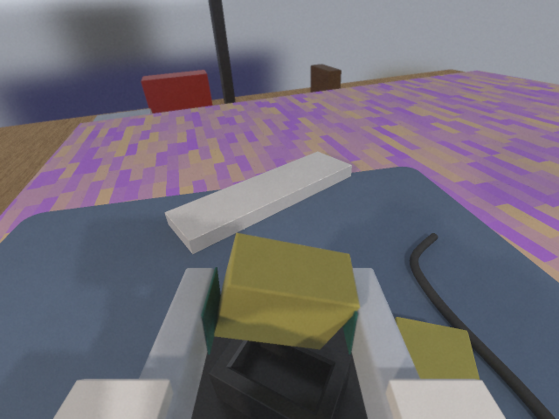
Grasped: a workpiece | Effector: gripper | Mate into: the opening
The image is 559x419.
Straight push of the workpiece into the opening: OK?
No. Tilt the workpiece's rear end 17° left and 12° away from the camera, pivoting on its leading end. Turn it 28° clockwise, as seen from its rear end. Shift the workpiece 2.7 mm right and 1.5 mm toward the camera. Then slide it straight in.
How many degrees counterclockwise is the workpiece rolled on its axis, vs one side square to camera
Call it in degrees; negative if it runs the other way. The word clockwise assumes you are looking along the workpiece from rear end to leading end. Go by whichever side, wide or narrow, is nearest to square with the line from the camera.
25
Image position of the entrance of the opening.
(280, 364)
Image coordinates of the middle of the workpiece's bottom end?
(269, 317)
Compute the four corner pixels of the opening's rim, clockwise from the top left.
(254, 328), (331, 363), (314, 410), (230, 365)
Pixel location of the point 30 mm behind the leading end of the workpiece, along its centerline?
(290, 277)
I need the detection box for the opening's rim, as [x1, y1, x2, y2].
[230, 328, 331, 410]
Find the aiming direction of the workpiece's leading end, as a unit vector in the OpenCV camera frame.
[-0.26, 0.69, 0.67]
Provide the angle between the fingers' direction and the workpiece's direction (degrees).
74°
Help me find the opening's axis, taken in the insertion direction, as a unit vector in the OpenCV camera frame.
[0.06, 0.83, 0.56]
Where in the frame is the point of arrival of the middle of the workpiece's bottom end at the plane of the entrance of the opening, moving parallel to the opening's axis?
(274, 362)
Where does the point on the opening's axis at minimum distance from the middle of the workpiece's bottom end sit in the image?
(276, 319)
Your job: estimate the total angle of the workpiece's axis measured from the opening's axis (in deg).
21°
